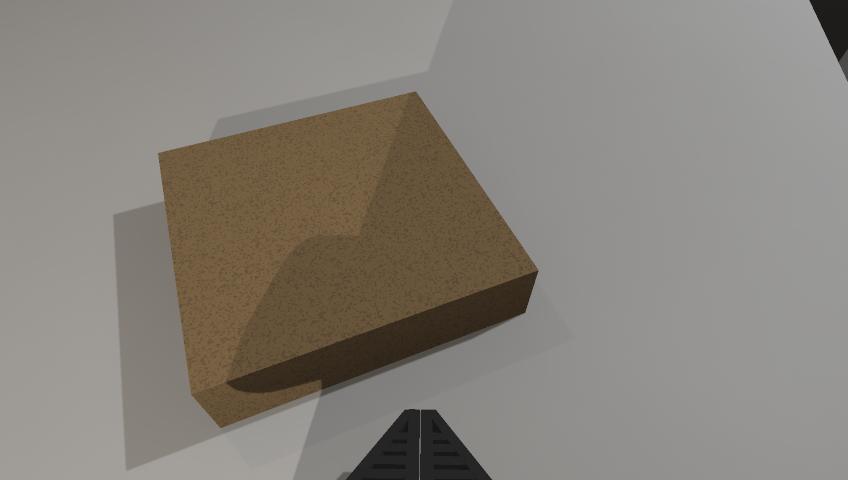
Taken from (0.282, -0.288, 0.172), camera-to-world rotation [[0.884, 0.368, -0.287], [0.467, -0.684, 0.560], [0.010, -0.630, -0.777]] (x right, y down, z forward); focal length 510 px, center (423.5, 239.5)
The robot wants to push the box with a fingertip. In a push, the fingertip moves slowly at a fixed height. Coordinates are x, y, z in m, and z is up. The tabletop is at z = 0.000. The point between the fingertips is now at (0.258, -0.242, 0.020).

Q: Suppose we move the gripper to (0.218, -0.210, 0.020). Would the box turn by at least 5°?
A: No.
